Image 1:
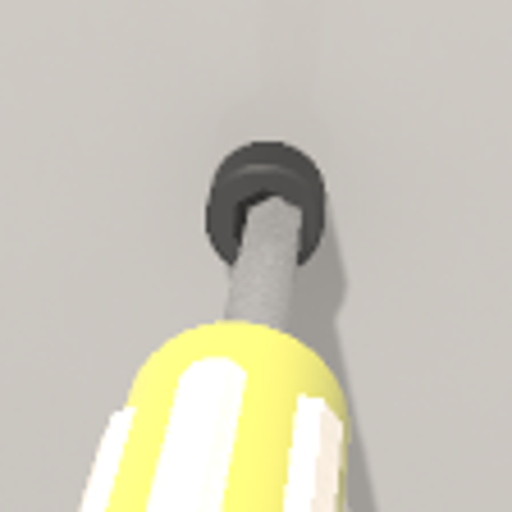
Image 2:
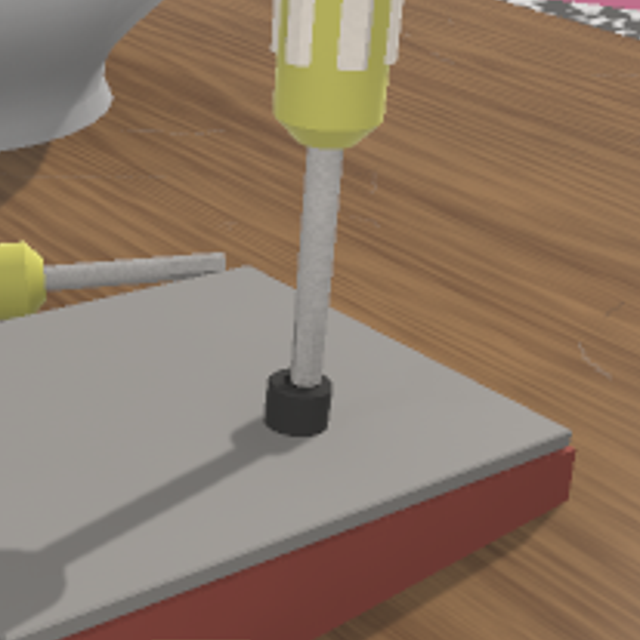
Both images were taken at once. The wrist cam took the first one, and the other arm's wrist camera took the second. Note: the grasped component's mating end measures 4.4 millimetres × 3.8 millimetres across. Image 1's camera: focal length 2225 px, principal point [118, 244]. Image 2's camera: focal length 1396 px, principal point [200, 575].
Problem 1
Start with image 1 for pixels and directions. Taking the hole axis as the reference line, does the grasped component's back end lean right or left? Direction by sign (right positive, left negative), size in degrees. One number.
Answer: -1

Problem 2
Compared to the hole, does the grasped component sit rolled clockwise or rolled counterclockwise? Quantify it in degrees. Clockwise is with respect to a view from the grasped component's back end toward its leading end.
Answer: clockwise, 1 deg

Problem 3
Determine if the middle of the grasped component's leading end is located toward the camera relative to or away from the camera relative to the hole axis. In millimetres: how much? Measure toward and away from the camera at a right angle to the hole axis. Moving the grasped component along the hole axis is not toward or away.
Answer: toward, 0.2 mm
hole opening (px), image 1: [264, 222]
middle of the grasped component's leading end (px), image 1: [275, 222]
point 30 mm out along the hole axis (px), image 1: [240, 378]
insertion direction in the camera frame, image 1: [0.11, -0.33, 0.94]
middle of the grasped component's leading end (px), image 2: [305, 381]
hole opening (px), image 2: [300, 380]
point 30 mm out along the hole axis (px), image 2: [326, 160]
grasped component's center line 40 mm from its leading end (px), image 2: [331, 76]
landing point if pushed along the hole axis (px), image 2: [305, 382]
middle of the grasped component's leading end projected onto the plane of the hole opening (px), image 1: [275, 221]

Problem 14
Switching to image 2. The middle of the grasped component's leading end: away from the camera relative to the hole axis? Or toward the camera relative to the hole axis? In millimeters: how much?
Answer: toward, 0.5 mm

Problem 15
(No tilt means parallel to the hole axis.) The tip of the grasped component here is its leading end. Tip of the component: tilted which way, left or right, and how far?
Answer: 2° to the right

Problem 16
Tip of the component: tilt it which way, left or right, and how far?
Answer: 2° to the left
